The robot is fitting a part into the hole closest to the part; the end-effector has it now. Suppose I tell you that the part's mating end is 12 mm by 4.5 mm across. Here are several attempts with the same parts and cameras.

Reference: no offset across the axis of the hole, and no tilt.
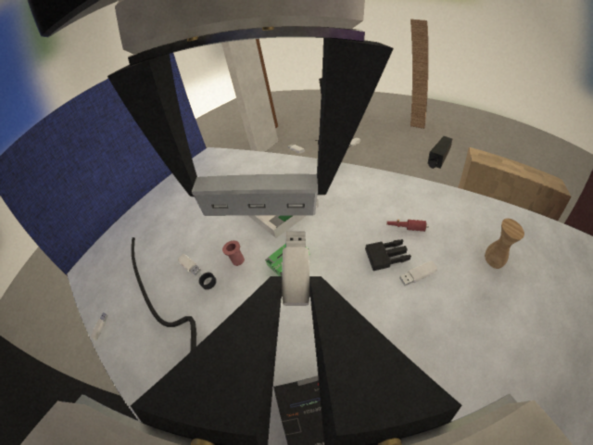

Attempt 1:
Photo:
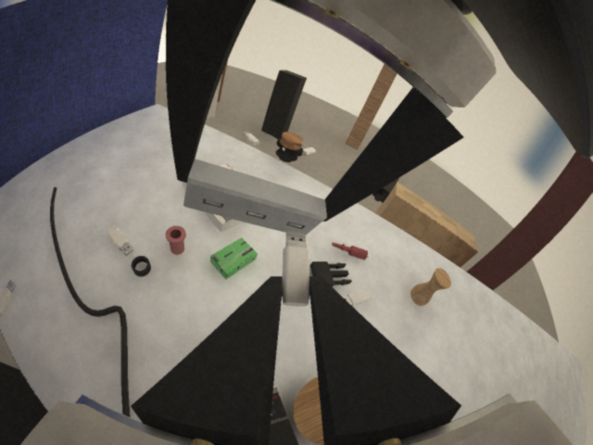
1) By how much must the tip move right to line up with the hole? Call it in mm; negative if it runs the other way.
0.0

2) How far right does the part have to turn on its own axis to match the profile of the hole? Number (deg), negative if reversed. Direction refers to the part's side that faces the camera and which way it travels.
10

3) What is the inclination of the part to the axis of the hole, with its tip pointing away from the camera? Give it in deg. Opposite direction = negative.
3

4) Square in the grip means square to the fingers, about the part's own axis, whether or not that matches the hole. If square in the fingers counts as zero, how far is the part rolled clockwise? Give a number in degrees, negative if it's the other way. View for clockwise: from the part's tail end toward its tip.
18

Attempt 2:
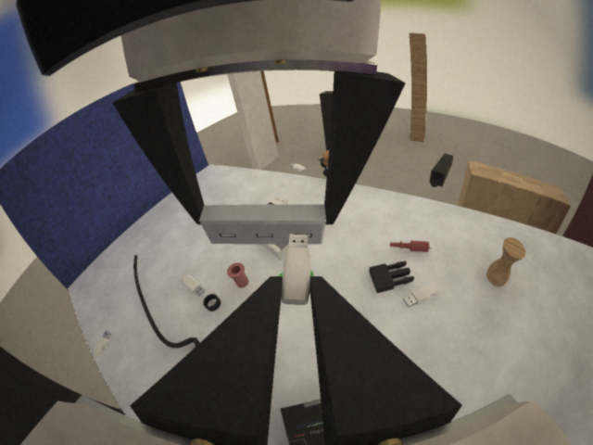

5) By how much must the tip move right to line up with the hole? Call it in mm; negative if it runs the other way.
3.3

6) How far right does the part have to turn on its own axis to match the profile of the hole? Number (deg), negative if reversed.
0

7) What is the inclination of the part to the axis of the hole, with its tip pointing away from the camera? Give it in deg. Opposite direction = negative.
5

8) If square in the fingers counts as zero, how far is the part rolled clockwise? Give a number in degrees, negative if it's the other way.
0
